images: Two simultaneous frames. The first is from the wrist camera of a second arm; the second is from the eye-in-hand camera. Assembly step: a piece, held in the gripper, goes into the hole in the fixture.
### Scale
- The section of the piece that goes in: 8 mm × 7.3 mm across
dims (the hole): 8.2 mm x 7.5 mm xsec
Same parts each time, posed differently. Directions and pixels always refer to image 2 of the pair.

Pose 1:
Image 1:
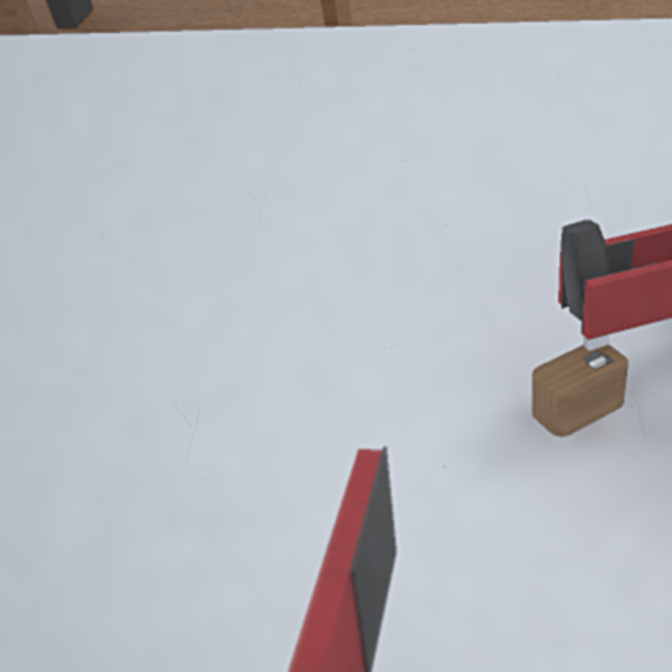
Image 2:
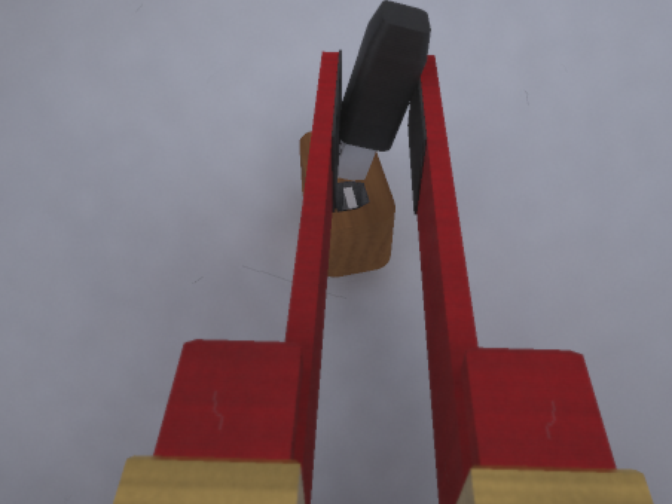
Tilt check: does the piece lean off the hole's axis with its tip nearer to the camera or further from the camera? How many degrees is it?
nearer, 4 deg

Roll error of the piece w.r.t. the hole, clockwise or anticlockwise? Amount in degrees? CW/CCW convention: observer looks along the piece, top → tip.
clockwise, 14 deg

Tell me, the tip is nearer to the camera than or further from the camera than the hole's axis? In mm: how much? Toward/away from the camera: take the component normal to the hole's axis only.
further, 1.6 mm

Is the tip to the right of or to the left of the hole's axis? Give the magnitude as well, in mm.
left, 0.2 mm
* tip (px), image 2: (349, 168)

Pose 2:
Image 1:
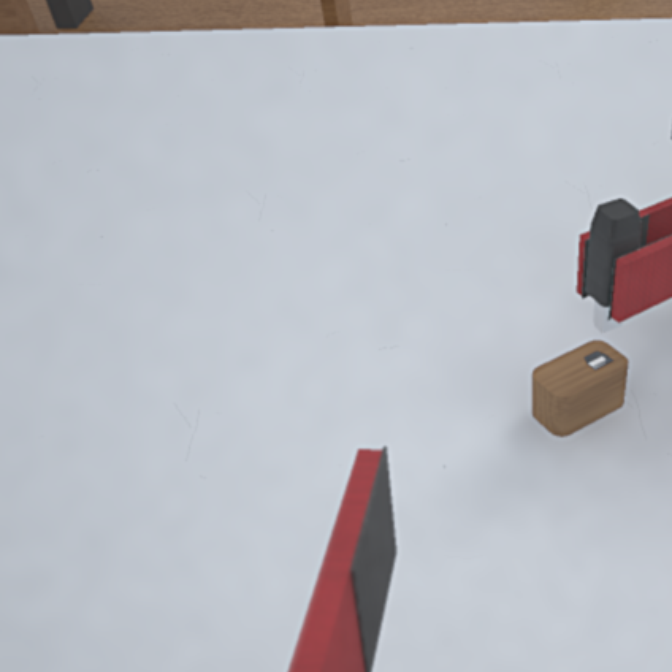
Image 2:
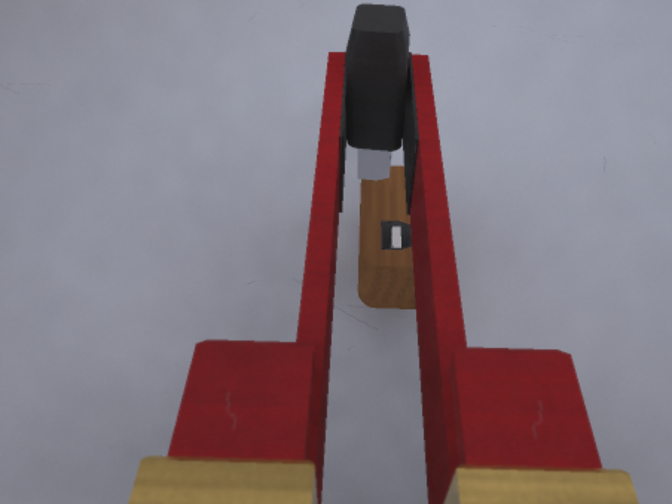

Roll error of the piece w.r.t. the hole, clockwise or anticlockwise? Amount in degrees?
clockwise, 6 deg

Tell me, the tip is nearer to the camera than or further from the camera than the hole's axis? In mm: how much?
further, 3.0 mm

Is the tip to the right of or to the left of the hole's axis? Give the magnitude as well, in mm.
left, 6.7 mm
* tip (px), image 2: (375, 168)

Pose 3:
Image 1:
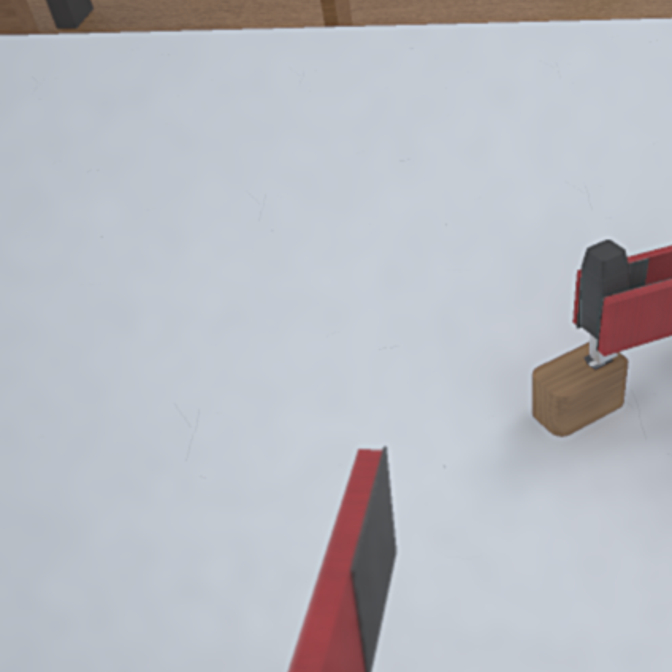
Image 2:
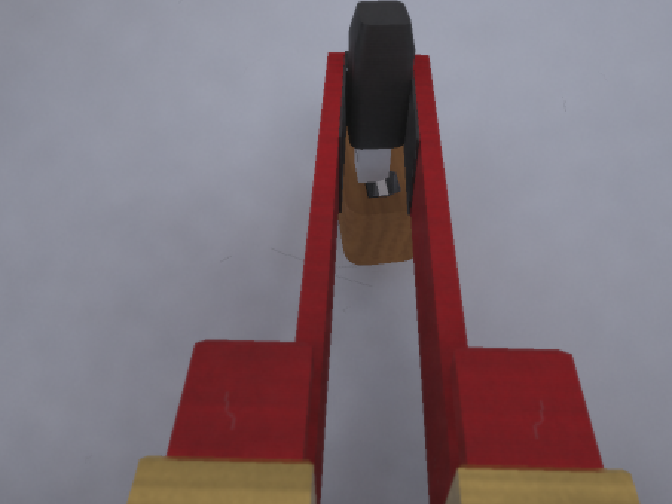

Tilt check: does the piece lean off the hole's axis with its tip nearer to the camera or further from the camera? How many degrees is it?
nearer, 2 deg

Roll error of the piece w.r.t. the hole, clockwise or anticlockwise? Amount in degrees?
clockwise, 2 deg

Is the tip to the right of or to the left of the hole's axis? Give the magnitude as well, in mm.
left, 2.7 mm
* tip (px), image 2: (371, 170)

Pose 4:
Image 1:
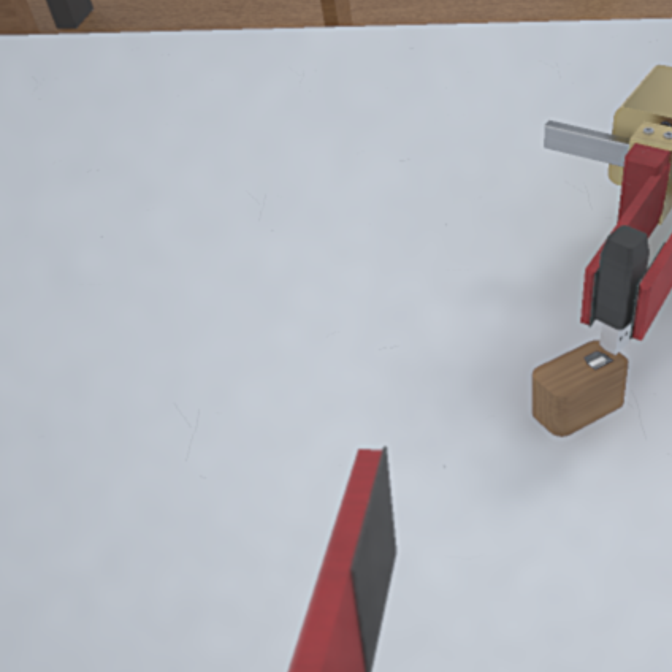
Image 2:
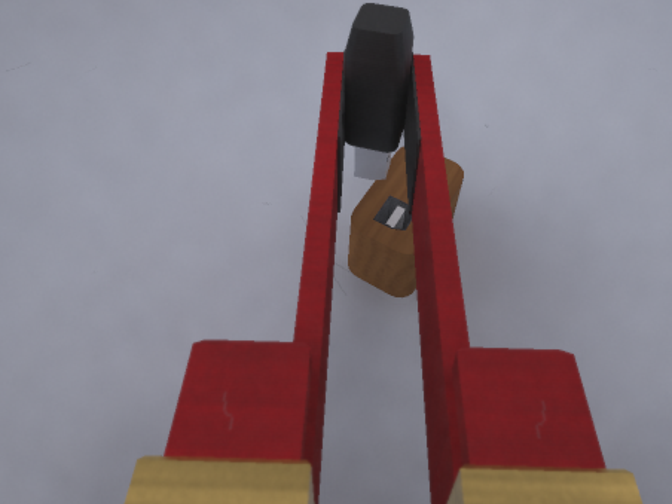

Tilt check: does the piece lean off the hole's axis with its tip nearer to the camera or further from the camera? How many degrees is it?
nearer, 1 deg

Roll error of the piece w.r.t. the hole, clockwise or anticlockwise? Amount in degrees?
anticlockwise, 15 deg

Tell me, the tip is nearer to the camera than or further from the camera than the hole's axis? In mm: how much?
further, 3.5 mm

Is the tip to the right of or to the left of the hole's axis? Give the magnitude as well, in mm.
left, 7.0 mm
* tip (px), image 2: (373, 168)
